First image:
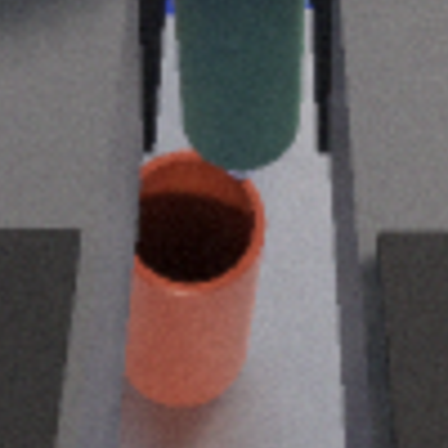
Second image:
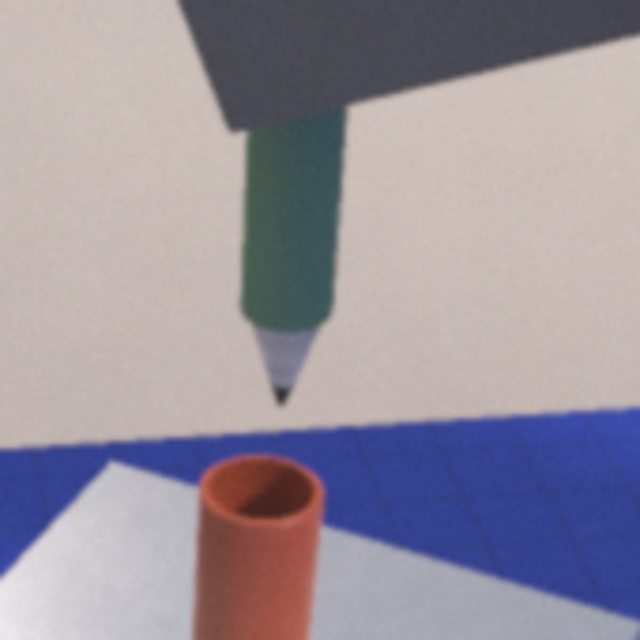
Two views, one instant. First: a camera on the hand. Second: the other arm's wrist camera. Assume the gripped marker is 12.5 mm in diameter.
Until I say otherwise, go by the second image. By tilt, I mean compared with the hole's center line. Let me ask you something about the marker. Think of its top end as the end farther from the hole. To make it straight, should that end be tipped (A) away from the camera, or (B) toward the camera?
A
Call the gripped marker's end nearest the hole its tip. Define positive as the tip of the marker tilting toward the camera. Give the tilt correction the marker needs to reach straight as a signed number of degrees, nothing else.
3
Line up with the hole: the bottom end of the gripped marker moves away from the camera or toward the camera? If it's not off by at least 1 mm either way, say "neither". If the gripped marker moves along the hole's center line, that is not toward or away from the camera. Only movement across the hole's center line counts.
toward
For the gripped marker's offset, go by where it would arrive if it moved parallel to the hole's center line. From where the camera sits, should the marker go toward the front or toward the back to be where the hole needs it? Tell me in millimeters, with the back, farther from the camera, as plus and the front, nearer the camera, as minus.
-5.1 mm
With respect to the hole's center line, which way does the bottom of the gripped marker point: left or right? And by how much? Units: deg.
right, 1°
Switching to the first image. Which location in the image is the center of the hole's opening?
(190, 219)
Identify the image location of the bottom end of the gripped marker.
(241, 176)
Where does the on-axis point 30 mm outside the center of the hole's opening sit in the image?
(198, 102)
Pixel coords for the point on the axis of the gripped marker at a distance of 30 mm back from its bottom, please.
(240, 49)
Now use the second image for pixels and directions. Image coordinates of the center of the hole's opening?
(261, 488)
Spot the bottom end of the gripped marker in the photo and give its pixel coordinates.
(281, 403)
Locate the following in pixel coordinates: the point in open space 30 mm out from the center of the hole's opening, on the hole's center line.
(275, 297)
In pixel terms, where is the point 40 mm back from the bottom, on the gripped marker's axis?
(295, 136)
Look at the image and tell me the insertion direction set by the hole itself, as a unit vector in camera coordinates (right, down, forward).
[-0.01, 0.77, 0.64]
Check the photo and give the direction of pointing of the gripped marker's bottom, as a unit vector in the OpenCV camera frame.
[0.01, 0.73, 0.68]
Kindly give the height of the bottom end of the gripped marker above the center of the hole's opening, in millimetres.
10.9 mm
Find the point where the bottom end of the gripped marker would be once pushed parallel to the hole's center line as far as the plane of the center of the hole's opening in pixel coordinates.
(276, 469)
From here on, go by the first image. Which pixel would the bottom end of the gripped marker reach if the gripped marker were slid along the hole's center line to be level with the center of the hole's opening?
(236, 216)
